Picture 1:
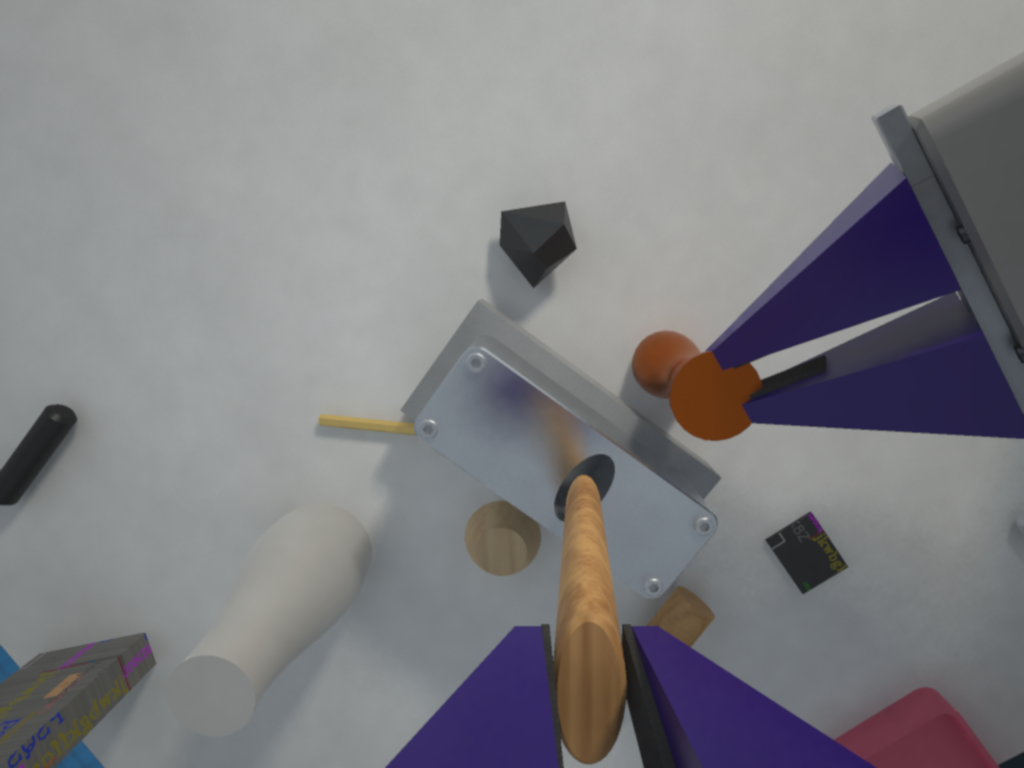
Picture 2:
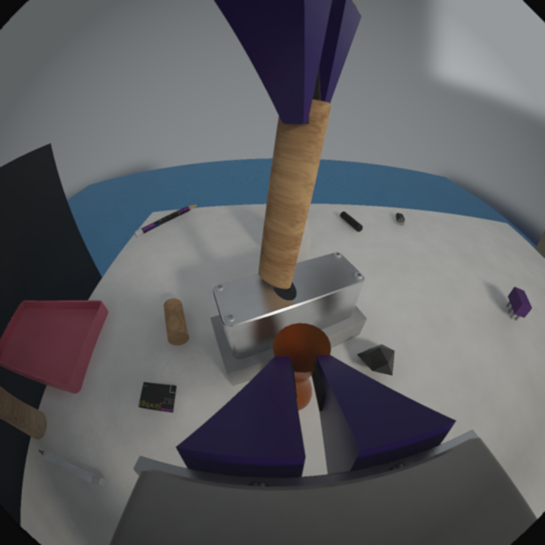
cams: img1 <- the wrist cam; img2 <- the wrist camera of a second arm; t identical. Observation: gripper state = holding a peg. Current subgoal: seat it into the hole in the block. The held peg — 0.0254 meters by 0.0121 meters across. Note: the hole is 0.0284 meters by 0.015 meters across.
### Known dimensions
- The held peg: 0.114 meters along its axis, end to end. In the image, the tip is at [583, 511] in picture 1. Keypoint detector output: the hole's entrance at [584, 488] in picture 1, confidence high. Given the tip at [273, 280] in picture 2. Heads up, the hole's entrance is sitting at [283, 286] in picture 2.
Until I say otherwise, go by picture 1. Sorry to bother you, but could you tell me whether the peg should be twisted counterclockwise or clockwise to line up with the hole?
Clockwise

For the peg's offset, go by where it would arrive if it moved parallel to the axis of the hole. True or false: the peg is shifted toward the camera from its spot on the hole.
False

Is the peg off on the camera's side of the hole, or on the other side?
the other side

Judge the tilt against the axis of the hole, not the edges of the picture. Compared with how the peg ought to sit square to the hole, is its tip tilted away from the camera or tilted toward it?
Away from the camera

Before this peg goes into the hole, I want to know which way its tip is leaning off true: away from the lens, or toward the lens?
Away from the lens

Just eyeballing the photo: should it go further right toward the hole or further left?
It should go further right.

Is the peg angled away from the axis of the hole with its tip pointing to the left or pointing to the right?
Right

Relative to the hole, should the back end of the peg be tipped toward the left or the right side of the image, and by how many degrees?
Toward the right side, 3 degrees

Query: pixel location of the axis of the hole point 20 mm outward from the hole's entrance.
[589, 509]

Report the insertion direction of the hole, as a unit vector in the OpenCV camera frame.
[0.03, -0.17, 0.99]

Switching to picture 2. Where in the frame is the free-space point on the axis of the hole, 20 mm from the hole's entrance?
[283, 263]

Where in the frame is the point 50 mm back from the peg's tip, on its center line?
[285, 214]

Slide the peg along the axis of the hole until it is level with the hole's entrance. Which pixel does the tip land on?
[273, 281]

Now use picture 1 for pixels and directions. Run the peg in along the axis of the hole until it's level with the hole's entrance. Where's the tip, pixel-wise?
[582, 509]
